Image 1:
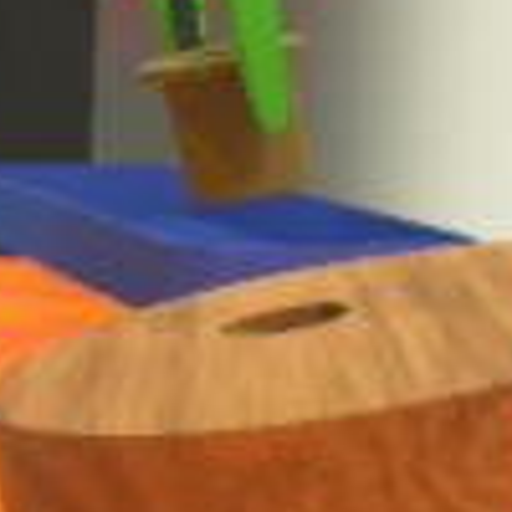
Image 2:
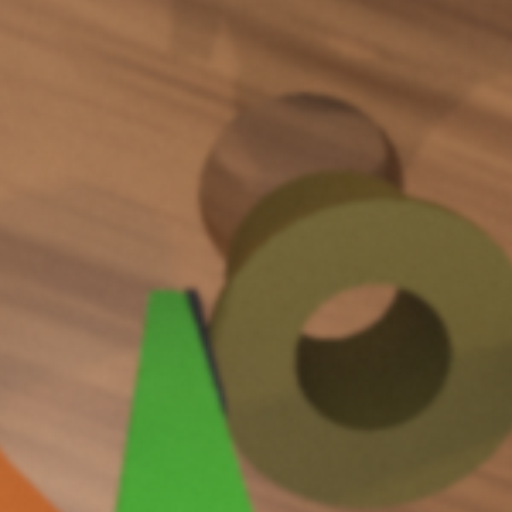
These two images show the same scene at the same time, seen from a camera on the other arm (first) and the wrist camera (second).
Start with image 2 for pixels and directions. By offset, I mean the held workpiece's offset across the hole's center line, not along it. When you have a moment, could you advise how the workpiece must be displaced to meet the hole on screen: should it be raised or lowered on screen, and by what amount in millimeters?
Raised, 2 mm

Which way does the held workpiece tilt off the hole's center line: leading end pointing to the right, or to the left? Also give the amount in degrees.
left, 3°

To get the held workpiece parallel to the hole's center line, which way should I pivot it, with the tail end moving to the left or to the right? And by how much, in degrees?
left, 3°

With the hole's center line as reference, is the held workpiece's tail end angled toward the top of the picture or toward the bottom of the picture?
down

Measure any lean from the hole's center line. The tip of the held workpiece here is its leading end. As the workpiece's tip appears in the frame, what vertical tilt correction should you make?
Tip tilted down
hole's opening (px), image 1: [285, 319]
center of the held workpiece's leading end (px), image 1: [249, 187]
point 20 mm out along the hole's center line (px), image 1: [264, 199]
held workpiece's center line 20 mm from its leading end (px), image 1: [224, 64]
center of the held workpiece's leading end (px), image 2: [331, 273]
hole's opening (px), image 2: [301, 193]
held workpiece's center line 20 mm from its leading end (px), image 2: [368, 350]
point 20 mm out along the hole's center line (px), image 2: [320, 242]
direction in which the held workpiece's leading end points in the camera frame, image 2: [0.00, -0.32, 0.95]
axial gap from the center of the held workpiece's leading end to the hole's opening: 22 mm
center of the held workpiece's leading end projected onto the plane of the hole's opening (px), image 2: [308, 216]
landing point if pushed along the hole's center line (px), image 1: [273, 323]

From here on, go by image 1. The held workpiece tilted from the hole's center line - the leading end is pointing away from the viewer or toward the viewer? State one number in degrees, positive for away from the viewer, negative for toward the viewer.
3
